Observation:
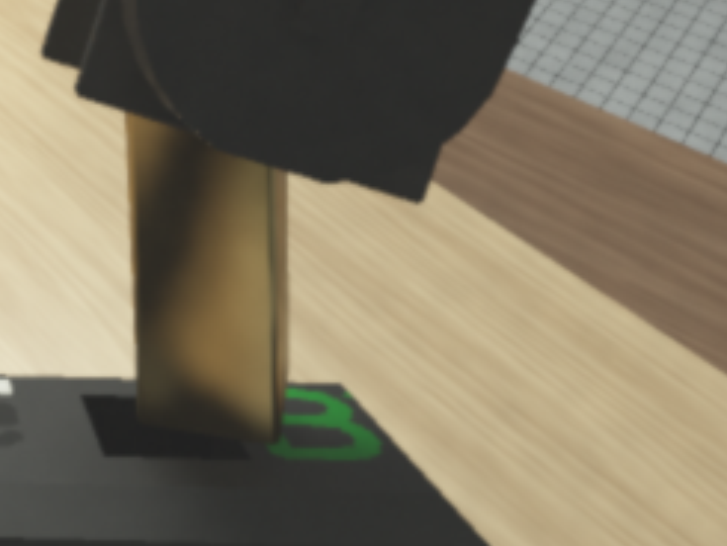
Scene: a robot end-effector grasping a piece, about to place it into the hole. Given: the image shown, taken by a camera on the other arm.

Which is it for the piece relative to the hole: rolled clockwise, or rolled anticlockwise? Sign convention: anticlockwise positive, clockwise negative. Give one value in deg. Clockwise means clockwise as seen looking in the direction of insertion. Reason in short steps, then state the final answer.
Across its leading end, its midline runs from (147, 382) to (285, 402)
Matched to the hole, that would run from (148, 397) to (281, 386)
So it's rolled about 22° clockwise
=> -22
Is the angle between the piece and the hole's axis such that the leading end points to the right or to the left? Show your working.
Leading end at (215, 392)
10 mm back along its center line: (212, 271)
If it were straight, that would be at (220, 259)
The difference has a component of 8.2 px to the left
At about 14.13 px/mm, that's 8.2 / 14.13 = 0.6 mm
Its tail end leans asin(0.6 / 10) = 3° that way, so its leading end points to the right
=> right
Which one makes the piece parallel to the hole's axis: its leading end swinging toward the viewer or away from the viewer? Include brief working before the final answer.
If it were straight, the piece would be seen about 68° from end-on
It's seen about 55° from end-on
Its tail end leans 68 - 55 = 13° toward the viewer, so its leading end points away from the viewer
=> toward
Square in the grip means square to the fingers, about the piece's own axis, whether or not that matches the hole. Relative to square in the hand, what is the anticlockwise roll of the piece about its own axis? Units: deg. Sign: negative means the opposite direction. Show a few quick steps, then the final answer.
Across its leading end, its midline runs from (147, 382) to (285, 402)
Square in the fingers, that would run from (148, 398) to (281, 386)
So it's rolled about 23° clockwise
=> -23
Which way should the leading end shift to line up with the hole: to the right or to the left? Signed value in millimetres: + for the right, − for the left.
-3.8
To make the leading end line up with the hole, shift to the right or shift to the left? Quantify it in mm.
left, 3.8 mm
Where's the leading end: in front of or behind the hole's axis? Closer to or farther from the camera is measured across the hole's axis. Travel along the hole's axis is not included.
behind
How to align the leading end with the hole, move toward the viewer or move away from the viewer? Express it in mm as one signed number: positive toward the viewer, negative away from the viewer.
+1.0
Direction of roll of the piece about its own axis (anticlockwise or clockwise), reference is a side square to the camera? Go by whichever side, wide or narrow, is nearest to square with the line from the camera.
clockwise
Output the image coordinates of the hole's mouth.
(161, 425)
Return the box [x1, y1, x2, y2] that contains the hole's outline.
[79, 394, 252, 460]
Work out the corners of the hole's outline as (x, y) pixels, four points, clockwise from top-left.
(79, 394), (212, 397), (252, 460), (103, 456)
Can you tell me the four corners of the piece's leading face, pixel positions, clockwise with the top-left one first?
(158, 345), (290, 363), (279, 446), (135, 422)
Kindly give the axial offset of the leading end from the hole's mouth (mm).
2.6 mm
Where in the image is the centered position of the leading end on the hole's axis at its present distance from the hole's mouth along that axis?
(162, 390)
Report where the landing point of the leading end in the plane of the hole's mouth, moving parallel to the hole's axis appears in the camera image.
(213, 426)
